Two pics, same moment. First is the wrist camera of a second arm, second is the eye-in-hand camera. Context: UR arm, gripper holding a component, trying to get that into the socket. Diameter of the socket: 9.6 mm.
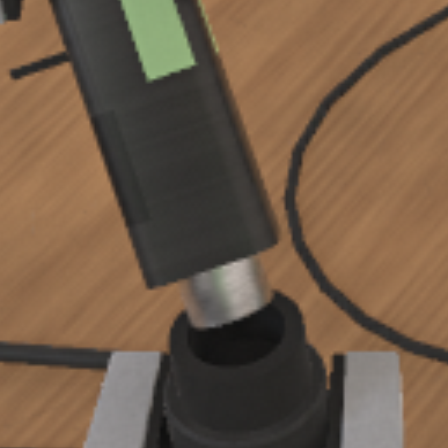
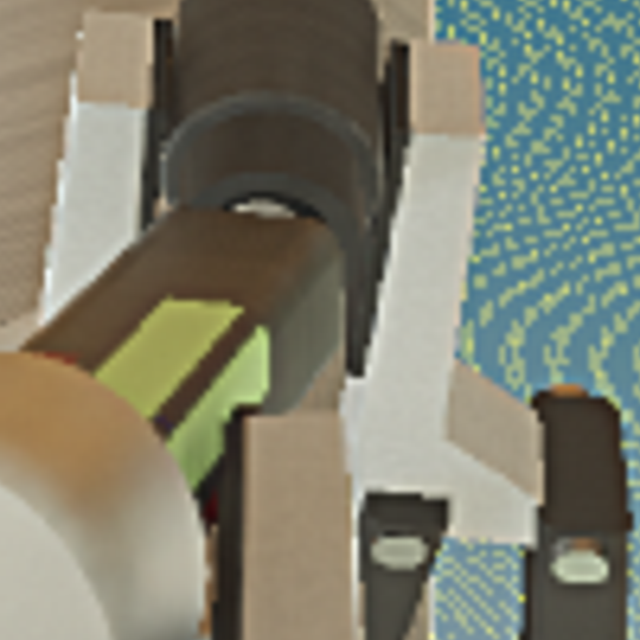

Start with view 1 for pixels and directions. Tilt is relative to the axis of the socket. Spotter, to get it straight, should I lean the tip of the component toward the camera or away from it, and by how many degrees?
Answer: Away from the camera, 27°

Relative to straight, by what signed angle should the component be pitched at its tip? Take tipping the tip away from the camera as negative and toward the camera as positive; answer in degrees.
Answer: -27°

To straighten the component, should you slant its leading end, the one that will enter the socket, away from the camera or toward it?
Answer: away

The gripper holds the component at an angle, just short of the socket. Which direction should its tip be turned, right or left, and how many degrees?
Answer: Left, 10 degrees

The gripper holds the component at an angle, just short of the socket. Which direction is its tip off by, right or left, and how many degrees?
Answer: Right, 10 degrees

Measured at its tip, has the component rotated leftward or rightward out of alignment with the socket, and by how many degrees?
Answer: Rightward, 10°
